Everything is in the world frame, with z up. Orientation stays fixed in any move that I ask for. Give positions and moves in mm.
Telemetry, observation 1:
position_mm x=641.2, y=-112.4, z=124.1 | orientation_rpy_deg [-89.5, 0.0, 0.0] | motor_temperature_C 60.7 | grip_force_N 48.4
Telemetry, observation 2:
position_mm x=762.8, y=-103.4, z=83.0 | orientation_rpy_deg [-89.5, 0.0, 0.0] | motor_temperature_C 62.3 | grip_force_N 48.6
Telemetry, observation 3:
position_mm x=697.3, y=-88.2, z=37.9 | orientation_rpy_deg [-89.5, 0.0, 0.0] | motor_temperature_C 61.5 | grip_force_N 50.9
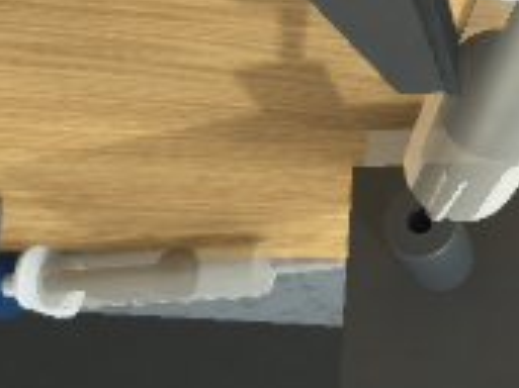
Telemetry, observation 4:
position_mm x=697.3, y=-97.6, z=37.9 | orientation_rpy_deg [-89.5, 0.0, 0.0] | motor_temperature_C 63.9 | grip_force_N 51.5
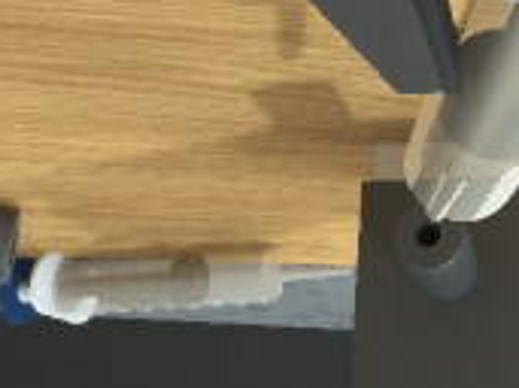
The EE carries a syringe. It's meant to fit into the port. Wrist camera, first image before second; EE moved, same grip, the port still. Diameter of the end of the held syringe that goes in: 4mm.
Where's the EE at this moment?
x=697.3, y=-97.6, z=37.9
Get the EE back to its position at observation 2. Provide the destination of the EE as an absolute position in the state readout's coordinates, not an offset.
x=762.8, y=-103.4, z=83.0
